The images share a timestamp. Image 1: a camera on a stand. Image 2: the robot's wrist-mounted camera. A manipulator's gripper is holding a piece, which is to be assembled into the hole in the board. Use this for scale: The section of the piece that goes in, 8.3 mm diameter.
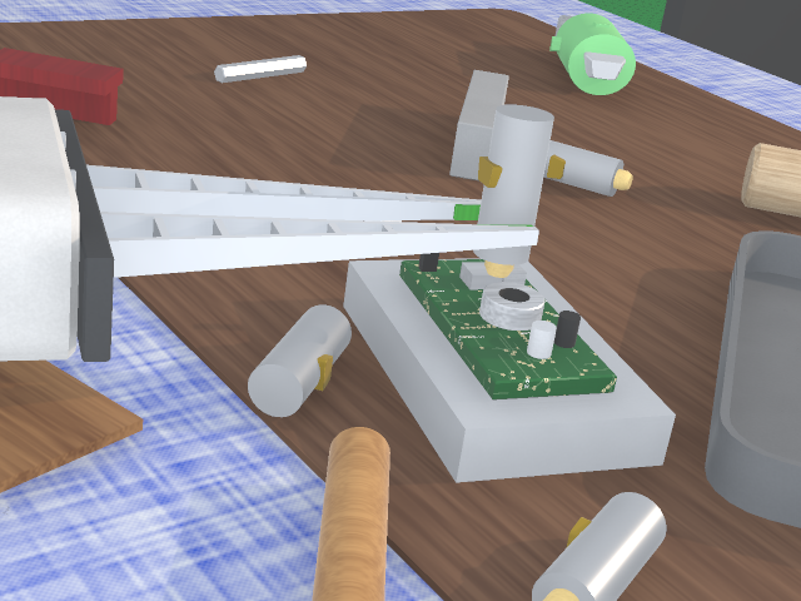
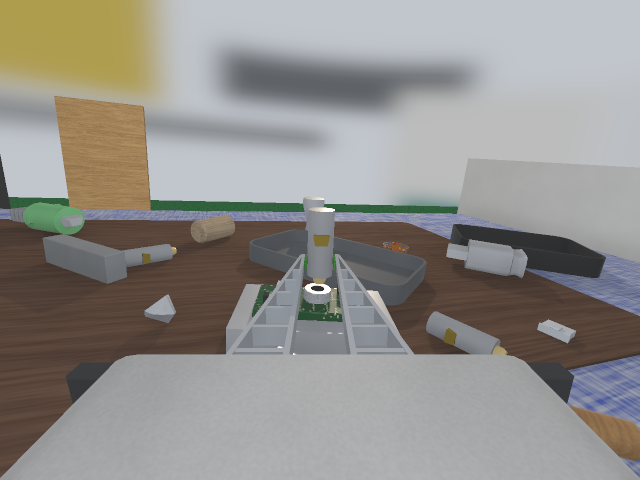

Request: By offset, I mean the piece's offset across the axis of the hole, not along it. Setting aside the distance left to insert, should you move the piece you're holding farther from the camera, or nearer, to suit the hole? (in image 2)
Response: Farther
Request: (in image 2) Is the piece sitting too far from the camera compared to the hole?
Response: No
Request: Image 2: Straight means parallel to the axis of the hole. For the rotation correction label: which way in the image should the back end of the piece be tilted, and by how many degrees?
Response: Right, 3°
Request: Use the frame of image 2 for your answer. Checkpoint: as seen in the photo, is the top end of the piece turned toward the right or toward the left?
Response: left
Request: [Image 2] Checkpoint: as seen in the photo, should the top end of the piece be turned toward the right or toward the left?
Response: right
